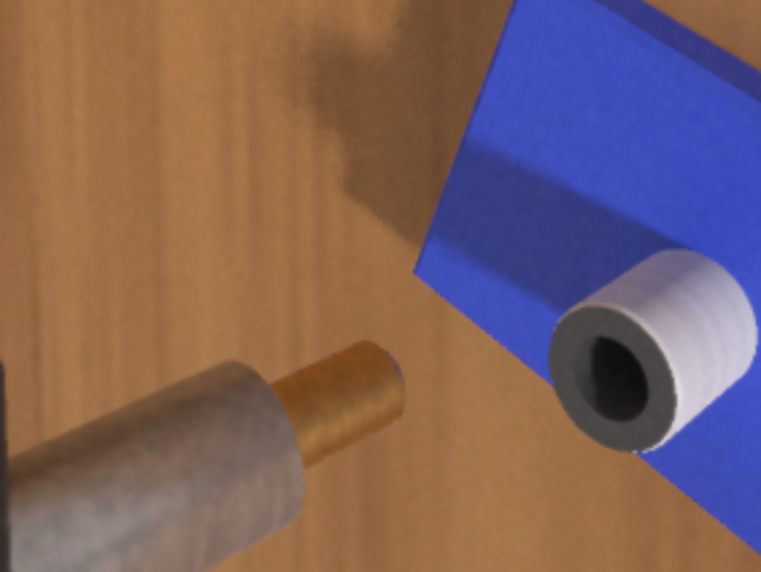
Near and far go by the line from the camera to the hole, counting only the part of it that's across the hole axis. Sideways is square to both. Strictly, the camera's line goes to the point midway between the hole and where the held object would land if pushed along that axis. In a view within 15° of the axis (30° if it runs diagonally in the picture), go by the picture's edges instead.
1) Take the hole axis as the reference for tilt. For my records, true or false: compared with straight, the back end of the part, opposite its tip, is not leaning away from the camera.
False
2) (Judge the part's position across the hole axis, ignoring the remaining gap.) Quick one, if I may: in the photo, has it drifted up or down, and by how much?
Up, 8.0 mm
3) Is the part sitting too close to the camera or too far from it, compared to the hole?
Too far
